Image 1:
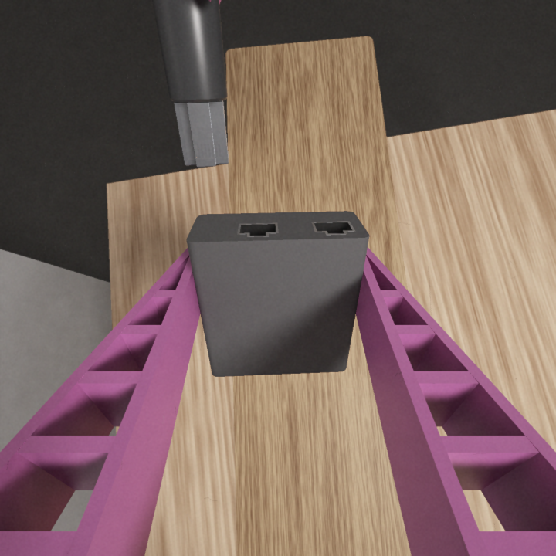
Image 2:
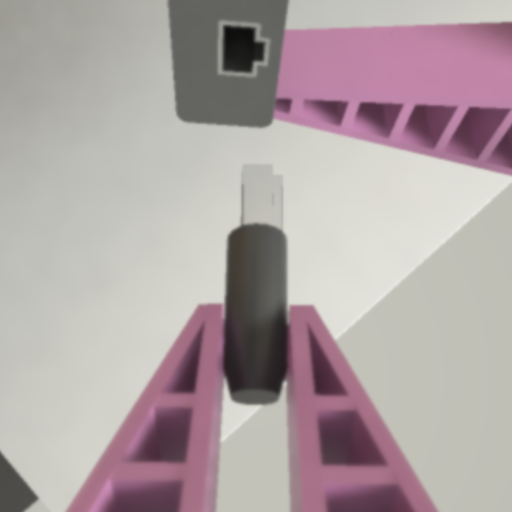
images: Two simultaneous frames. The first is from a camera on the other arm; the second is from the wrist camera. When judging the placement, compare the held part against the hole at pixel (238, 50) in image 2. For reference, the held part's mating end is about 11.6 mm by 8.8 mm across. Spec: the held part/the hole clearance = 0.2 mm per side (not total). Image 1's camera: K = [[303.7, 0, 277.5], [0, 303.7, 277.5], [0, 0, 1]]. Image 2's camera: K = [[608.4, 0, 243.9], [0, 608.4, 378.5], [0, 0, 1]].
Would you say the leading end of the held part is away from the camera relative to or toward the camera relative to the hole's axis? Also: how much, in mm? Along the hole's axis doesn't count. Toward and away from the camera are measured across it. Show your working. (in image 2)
Image 2: leading end at (257, 181), hole at (238, 50)
Image 1: leading end at (207, 161), hole at (258, 228)
Let g be the gap along the axis, d the offset away from image 2's camera, and s the offset to the right in image 2
s ≈ 5.8 mm
In image 2 it looks 25.2 mm out along the axis: 0.68 g + 0.74 d - 0.02 s = 25.2
In image 1 it looks -13.2 mm across the axis (right is positive): -1.0 d - 0.01 s = -13.2
Solving: g = 22.9 mm, d = 13.1 mm
Final answer: 13.1 mm away
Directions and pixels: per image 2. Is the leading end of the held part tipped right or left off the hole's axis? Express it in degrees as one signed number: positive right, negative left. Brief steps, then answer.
Leading end at (257, 181)
50 mm back along its center line: (254, 397)
If it were straight, that would be at (248, 396)
The difference has a component of 6.5 px right
At about 5.13 px/mm, that's 6.5 / 5.13 = 1.3 mm
Its rear end leans asin(1.3 / 50) = 1° that way, so its leading end points left
Final answer: -1
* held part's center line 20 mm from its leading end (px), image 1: (196, 76)
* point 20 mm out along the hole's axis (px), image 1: (255, 167)
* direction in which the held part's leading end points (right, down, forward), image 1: [0.01, 0.82, 0.57]
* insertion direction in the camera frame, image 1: [0.01, 0.84, 0.55]
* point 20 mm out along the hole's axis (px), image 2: (233, 125)
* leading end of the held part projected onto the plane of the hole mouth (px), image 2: (261, 98)
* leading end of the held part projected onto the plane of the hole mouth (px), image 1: (217, 237)
